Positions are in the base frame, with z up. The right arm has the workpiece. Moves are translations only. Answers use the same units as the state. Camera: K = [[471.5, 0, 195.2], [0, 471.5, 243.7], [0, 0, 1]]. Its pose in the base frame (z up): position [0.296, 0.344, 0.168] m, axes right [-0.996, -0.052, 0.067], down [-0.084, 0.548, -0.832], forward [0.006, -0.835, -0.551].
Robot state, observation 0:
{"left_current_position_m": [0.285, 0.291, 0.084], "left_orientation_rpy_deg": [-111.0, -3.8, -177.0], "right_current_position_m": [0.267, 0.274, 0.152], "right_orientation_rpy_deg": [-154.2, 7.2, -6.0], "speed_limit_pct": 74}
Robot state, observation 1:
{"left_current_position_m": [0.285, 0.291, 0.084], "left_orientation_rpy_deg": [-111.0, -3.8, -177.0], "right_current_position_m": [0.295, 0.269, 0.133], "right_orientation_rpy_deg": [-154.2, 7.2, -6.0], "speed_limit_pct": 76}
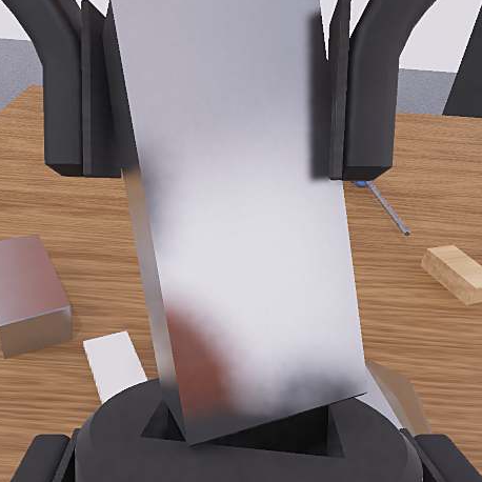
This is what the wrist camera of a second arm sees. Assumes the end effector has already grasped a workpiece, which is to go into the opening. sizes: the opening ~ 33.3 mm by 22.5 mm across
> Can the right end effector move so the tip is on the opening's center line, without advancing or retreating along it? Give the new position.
[0.298, 0.269, 0.133]
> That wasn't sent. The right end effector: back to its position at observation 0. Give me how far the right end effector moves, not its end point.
[-0.028, 0.005, 0.019]
